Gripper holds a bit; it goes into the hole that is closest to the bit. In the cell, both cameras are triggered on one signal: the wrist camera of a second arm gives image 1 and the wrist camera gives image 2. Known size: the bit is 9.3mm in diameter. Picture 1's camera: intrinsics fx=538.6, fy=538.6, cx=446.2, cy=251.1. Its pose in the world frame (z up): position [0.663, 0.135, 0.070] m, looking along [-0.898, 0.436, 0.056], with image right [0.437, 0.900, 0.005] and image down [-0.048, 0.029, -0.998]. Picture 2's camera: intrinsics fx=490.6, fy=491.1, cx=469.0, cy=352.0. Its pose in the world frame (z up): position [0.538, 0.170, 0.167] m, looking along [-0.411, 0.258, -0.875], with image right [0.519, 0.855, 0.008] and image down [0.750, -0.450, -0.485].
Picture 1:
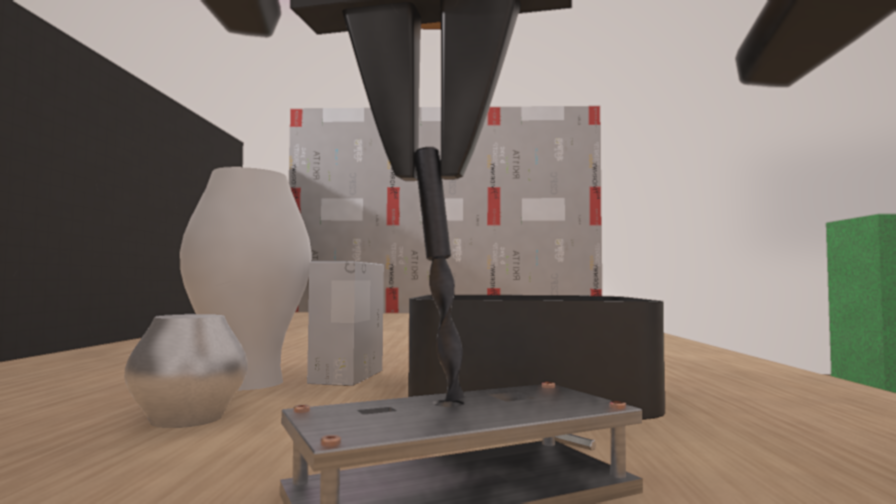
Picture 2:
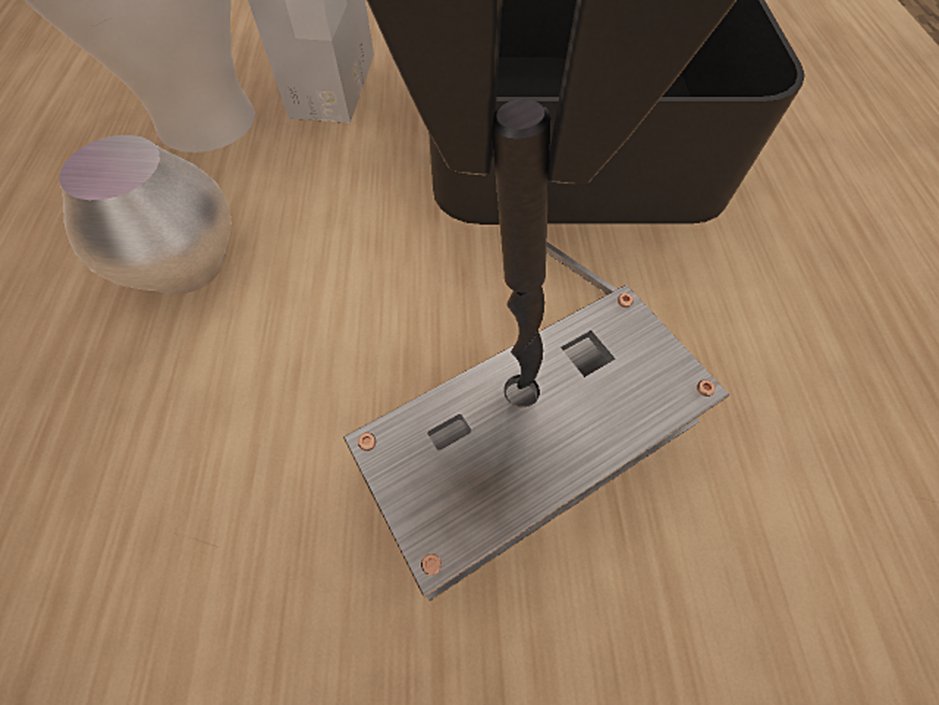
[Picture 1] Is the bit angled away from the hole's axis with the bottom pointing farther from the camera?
No
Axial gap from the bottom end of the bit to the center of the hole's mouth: 0.5 mm
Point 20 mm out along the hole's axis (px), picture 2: (529, 360)
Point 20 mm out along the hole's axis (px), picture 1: (448, 345)
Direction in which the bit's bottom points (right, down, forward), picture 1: [0.11, 0.99, -0.08]
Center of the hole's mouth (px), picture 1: (448, 403)
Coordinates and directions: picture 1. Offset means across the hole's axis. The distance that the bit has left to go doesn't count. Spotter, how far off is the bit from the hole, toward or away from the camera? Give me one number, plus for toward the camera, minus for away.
-3.8 mm
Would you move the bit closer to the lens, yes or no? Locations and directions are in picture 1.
Yes
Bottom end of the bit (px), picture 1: (455, 399)
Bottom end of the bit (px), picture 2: (527, 378)
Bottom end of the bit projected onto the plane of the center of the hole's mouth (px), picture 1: (455, 400)
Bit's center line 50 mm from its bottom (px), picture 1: (439, 259)
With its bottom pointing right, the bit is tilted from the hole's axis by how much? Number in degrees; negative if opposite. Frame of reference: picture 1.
+7
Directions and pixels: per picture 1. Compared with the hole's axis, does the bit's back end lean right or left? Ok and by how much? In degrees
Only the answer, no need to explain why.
Left, 7°
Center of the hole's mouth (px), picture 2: (521, 390)
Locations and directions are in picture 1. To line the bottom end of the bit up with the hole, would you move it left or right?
Left
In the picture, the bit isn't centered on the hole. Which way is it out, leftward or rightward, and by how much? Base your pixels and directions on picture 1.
Rightward, 2.3 mm
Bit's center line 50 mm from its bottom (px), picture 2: (524, 279)
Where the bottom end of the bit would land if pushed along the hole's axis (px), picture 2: (527, 379)
